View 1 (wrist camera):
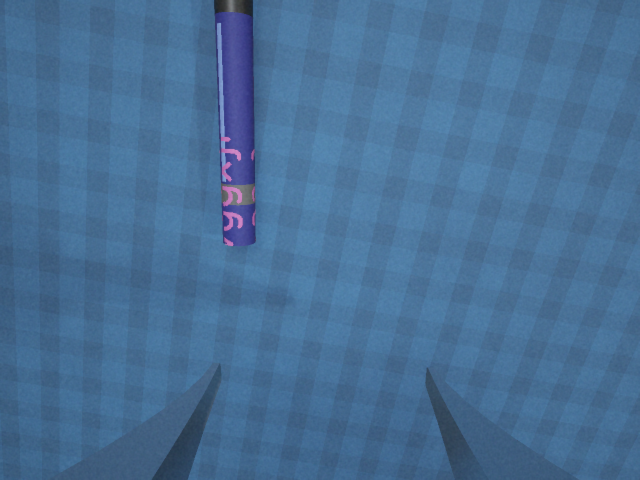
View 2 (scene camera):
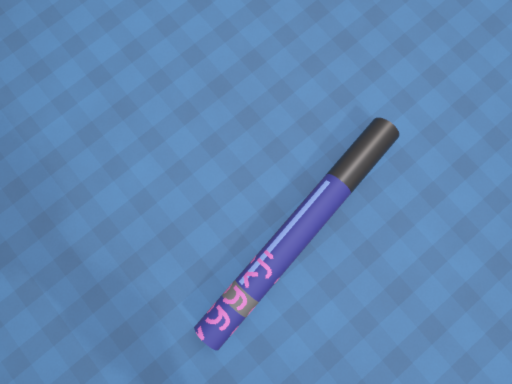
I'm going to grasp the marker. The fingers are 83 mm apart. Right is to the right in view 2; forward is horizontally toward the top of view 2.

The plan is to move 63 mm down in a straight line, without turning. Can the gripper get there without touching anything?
No
